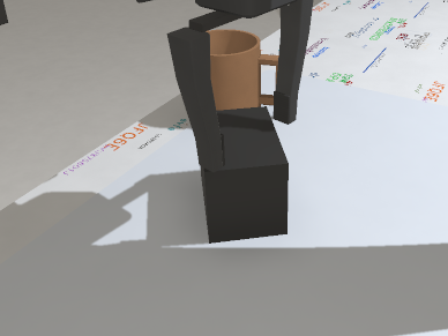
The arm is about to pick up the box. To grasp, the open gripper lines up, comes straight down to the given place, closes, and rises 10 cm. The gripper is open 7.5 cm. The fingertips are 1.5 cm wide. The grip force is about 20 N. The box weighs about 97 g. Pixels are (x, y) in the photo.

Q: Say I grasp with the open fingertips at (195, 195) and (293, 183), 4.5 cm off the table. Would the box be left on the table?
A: No.
